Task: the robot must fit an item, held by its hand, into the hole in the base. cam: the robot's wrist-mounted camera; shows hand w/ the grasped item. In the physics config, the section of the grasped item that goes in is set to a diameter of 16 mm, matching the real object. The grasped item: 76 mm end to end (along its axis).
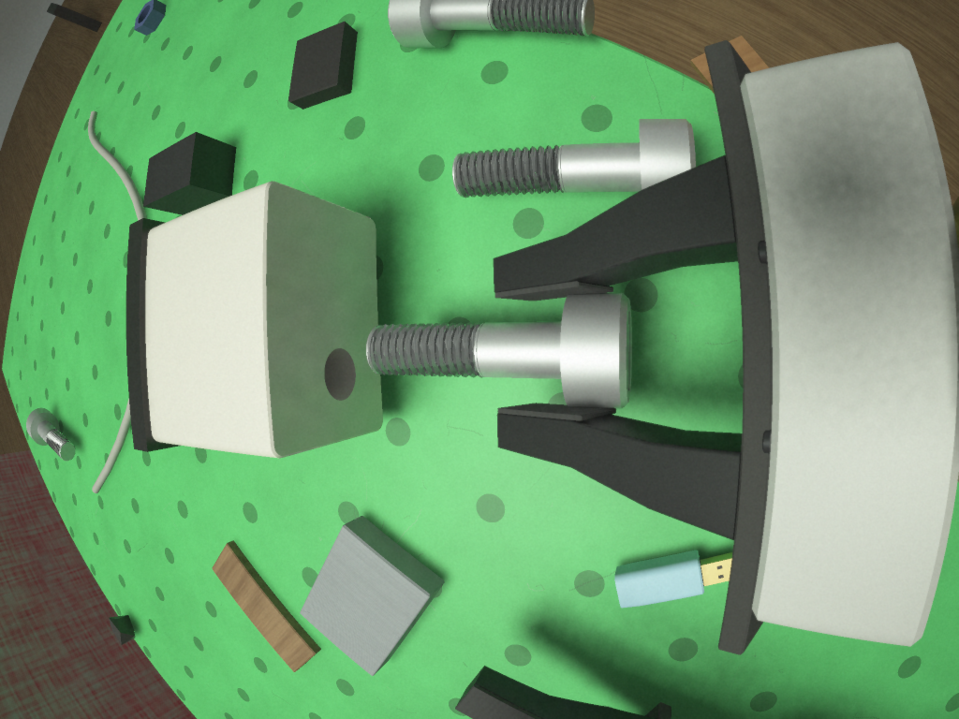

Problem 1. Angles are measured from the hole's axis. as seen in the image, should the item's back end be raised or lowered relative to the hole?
it should be raised.
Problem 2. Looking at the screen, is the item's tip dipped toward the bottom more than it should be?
No
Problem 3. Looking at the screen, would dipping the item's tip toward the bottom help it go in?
Yes
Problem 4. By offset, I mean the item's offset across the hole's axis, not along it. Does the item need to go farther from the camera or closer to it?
Closer to the camera, by 3.0 mm.
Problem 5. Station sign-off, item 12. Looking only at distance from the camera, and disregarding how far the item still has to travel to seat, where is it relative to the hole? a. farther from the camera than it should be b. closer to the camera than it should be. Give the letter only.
a
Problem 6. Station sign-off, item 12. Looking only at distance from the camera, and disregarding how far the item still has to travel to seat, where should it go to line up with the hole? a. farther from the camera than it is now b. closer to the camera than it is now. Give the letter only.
b
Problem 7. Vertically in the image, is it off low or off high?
High
